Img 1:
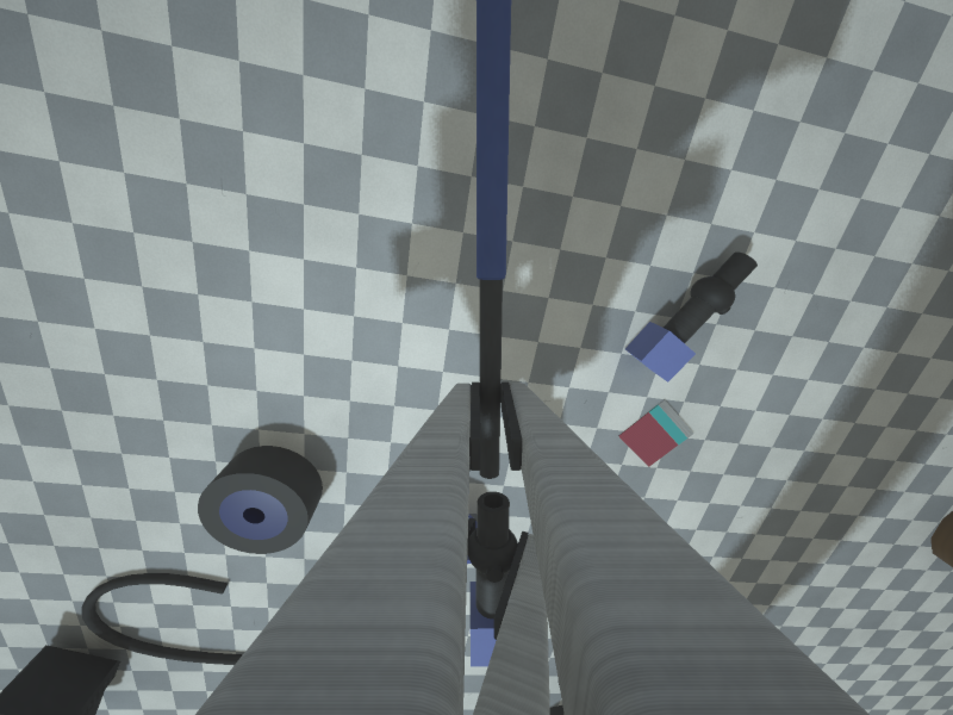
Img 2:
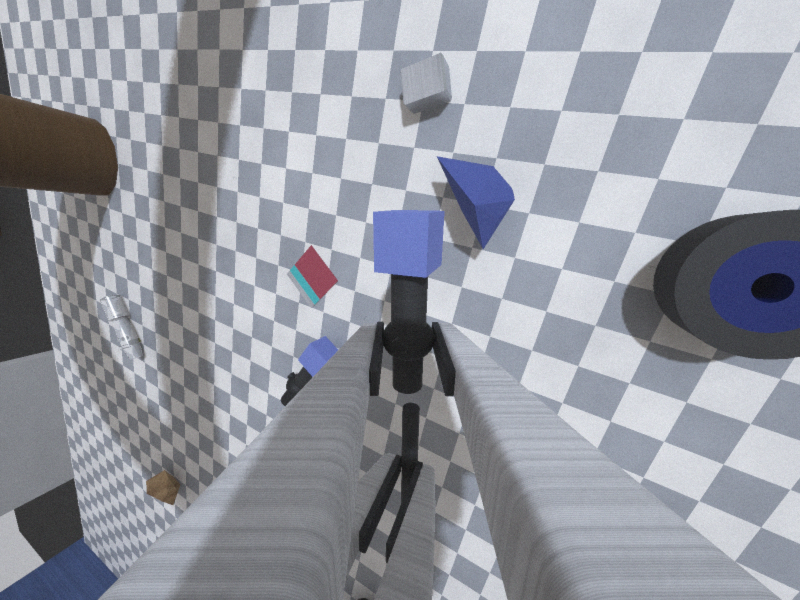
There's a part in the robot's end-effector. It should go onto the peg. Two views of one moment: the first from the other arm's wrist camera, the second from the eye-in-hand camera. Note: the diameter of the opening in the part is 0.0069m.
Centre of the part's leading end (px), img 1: (493, 500)
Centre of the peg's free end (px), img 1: (489, 473)
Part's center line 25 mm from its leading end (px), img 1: (492, 563)
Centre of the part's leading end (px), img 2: (407, 385)
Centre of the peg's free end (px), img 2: (411, 408)
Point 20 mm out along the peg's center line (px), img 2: (412, 360)
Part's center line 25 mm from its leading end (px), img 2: (408, 320)
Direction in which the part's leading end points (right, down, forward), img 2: [-0.01, 0.95, 0.33]
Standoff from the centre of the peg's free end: 9.9 mm
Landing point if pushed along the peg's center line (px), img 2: (406, 408)
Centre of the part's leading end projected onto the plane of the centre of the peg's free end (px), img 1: (493, 474)
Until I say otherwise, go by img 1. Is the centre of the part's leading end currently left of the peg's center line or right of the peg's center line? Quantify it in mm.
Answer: 1.4 mm right
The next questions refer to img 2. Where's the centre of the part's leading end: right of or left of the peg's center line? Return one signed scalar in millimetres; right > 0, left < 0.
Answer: -1.5
